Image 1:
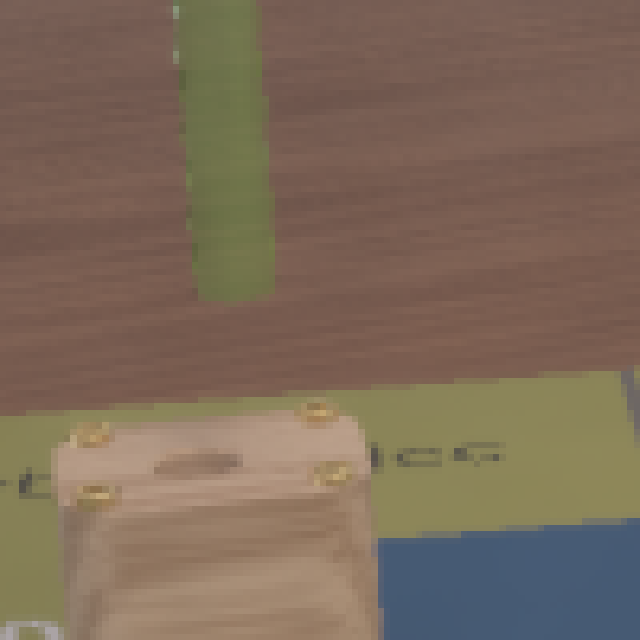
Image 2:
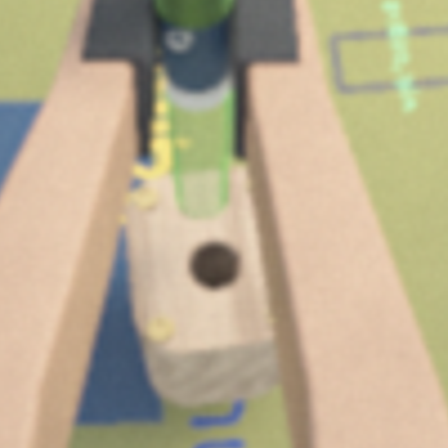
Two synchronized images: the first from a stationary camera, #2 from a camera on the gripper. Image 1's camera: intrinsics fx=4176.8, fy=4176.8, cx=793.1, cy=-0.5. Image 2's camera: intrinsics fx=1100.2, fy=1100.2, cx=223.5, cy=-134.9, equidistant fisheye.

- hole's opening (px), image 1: (195, 462)
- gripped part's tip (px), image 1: (236, 291)
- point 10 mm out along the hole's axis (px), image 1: (190, 394)
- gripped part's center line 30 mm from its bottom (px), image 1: (221, 83)
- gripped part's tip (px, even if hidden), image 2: (202, 197)
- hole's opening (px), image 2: (214, 264)
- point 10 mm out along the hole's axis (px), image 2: (214, 250)
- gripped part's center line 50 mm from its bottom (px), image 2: (197, 87)
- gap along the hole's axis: 23.9 mm
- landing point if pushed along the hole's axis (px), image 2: (203, 236)
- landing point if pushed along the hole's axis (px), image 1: (247, 453)

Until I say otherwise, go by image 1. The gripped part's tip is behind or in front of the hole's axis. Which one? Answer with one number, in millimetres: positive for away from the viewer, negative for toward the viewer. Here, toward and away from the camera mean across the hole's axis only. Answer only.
1.8

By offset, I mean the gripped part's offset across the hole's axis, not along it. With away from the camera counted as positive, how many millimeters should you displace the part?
-1.8 mm

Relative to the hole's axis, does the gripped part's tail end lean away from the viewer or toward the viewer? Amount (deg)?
0°

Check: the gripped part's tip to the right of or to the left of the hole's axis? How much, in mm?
right, 7.3 mm

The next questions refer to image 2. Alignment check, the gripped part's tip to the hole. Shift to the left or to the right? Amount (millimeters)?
right, 2.3 mm
